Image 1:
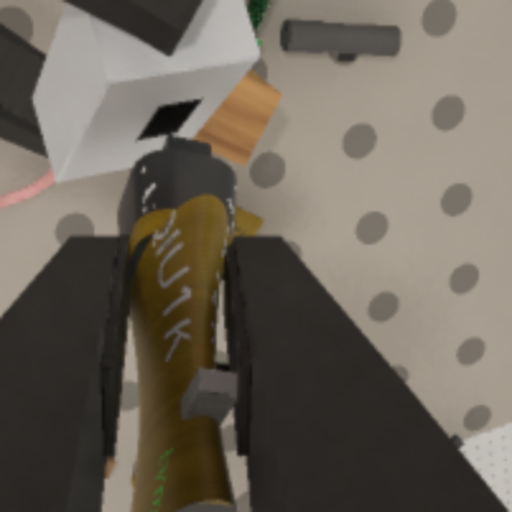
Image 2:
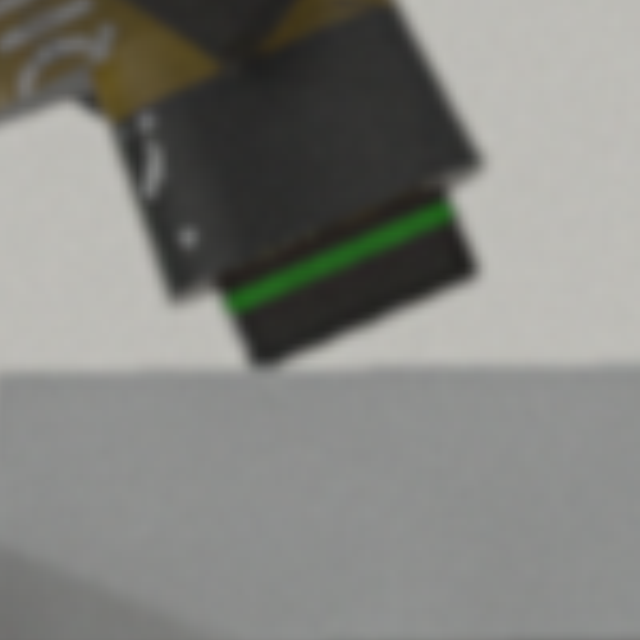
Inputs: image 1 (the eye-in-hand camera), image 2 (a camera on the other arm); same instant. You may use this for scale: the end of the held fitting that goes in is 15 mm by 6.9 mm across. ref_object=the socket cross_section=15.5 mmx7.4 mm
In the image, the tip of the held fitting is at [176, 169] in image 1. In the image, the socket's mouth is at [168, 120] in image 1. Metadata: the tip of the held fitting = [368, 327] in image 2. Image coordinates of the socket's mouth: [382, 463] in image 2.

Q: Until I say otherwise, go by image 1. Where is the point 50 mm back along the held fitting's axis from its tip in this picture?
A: [175, 461]
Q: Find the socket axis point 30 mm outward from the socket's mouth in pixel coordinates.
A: [222, 300]
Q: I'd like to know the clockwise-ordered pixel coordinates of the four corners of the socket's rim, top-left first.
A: [159, 105], [204, 98], [176, 133], [135, 141]
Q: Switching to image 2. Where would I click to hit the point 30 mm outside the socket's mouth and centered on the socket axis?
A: [377, 26]
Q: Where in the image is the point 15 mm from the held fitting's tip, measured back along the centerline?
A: [266, 96]
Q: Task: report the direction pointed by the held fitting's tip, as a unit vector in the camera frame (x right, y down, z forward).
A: [0.40, 0.91, 0.08]
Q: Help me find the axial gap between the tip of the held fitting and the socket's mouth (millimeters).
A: 8 mm
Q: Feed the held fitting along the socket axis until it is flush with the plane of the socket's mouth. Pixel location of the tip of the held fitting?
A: [369, 454]
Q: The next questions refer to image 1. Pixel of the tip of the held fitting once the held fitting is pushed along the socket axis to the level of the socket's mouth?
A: [161, 120]
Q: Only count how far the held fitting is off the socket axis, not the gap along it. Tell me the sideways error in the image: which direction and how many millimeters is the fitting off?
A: Left, 1 mm
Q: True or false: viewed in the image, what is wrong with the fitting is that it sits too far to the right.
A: False
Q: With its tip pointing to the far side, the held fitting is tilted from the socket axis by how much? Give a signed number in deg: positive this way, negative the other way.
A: 30
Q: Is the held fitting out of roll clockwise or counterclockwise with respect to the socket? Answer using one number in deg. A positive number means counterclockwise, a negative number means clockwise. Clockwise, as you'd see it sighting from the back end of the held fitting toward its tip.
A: -3
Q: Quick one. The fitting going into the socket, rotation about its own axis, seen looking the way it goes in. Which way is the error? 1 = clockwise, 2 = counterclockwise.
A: 1
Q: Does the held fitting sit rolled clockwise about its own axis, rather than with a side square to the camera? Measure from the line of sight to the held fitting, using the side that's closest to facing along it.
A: yes
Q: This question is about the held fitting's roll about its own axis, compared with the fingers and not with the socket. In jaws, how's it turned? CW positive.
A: +15°
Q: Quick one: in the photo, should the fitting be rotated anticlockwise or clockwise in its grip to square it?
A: It should be rotated anticlockwise in its grip.
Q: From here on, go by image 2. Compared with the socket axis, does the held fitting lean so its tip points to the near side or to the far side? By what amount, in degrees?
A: far side, 23°
